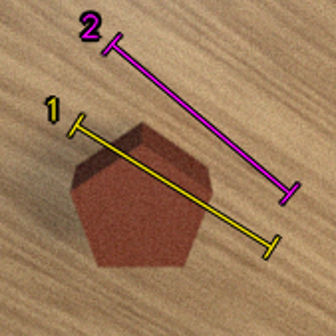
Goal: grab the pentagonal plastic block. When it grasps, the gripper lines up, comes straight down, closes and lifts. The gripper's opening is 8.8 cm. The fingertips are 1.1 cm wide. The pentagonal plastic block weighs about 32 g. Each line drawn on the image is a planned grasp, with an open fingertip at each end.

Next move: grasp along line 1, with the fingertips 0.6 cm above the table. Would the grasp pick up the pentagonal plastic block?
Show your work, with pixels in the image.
Open fingertips: [76, 125] and [271, 247]
Way in: clear.
The fingers overlap it by 1.6 cm from their tips.
Width at the pads: 4.0 cm
Once gripped, the pads press on it about 20° from head-on.
Weight: about 32 g
Center of mass: [141, 199], 0.9 cm horizontally from the middle of where it's gripped
The pads can hold that.
Answer: Yes
